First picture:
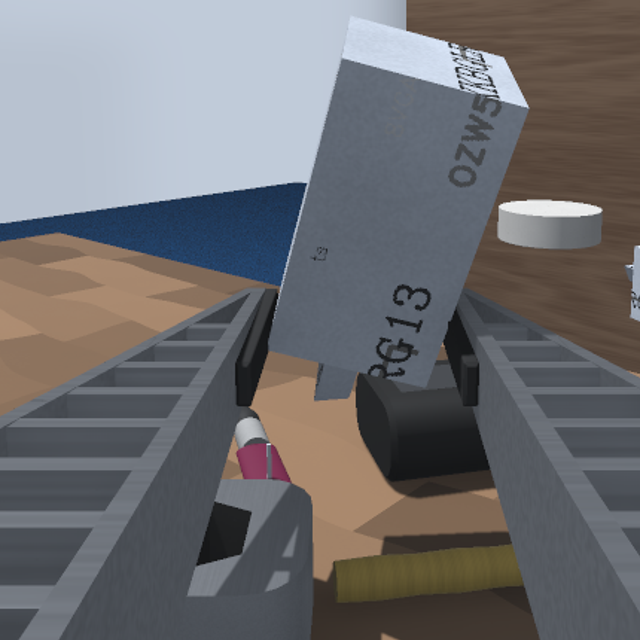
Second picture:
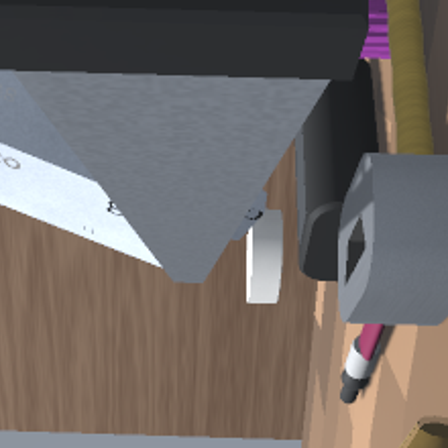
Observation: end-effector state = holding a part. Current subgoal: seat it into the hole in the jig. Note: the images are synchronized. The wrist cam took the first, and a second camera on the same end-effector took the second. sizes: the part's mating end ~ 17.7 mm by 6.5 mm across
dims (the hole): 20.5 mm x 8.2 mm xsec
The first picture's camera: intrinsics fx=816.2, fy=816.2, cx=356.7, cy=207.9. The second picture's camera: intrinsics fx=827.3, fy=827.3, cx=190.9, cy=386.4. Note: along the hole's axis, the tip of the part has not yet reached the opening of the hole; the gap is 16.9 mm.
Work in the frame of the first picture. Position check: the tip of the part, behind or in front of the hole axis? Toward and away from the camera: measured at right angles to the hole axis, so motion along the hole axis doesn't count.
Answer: behind
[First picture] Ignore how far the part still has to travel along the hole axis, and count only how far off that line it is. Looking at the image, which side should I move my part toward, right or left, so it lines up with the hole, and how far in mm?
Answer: Left, 20.0 mm
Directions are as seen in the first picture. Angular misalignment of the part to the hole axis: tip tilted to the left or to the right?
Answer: left
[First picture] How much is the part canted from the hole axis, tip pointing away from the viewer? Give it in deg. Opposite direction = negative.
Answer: 17
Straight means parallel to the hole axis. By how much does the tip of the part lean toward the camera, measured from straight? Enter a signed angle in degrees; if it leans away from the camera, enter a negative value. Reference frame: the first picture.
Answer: -17°
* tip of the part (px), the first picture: (333, 376)
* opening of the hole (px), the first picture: (222, 532)
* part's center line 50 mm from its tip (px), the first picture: (406, 138)
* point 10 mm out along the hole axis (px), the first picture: (220, 474)
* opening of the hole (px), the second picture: (354, 248)
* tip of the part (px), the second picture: (254, 215)
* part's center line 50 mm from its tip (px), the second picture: (38, 124)
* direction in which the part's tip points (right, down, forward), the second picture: [0.92, 0.34, 0.20]
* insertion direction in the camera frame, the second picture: [1.00, 0.03, -0.01]
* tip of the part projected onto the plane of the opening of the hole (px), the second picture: (331, 217)
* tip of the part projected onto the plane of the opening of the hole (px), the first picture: (333, 459)
